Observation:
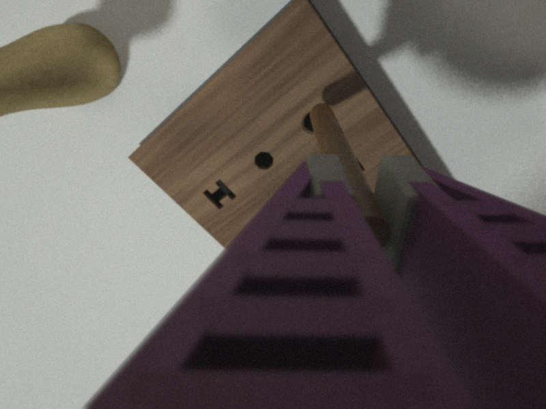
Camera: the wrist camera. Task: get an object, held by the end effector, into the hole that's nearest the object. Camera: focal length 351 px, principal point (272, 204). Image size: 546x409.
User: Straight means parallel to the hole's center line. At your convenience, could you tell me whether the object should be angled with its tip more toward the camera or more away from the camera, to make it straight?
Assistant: Away
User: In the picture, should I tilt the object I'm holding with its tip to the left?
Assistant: No
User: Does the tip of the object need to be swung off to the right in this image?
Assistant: Yes.
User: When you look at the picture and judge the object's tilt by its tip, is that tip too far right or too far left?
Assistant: The tip is too far left.
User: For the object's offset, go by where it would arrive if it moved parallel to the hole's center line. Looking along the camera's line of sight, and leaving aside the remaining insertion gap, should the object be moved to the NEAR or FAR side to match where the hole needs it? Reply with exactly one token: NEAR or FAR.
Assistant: FAR
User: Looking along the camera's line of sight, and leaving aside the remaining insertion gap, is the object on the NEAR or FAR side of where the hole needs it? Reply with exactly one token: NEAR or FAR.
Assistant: NEAR
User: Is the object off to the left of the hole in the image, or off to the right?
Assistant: It's off to the right.
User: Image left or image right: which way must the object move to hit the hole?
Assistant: Image left
